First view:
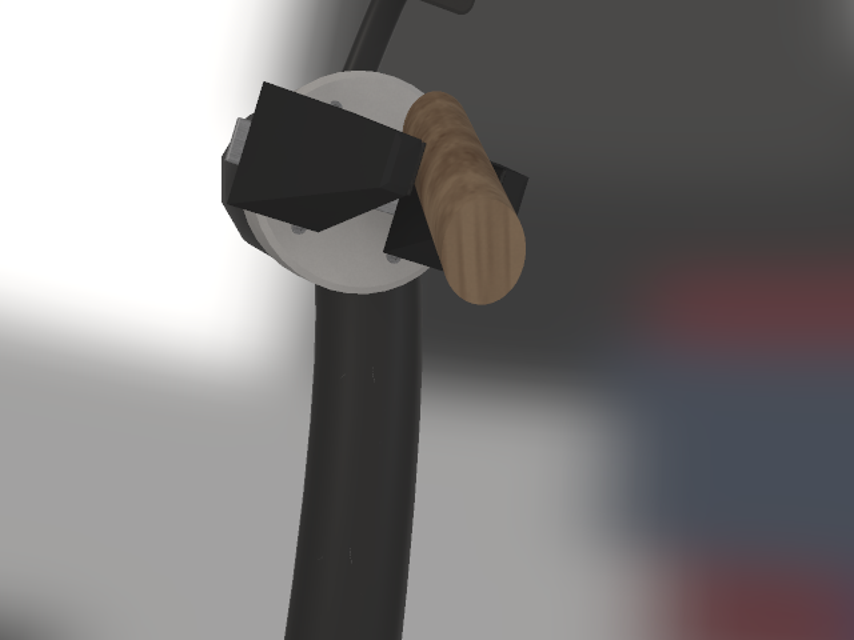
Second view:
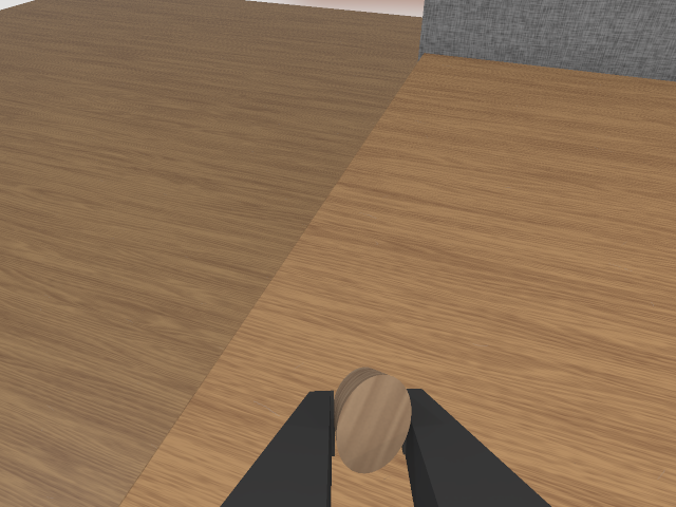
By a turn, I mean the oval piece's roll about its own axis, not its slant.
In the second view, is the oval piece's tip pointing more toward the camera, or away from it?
Away
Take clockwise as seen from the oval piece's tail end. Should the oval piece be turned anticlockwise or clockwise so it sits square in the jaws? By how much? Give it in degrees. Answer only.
27° anticlockwise
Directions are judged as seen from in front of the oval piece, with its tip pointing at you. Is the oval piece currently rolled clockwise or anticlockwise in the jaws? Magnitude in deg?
27° anticlockwise
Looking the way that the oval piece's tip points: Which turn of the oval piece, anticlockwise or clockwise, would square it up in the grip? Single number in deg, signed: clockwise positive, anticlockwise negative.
-27
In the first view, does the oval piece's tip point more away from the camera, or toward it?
Toward
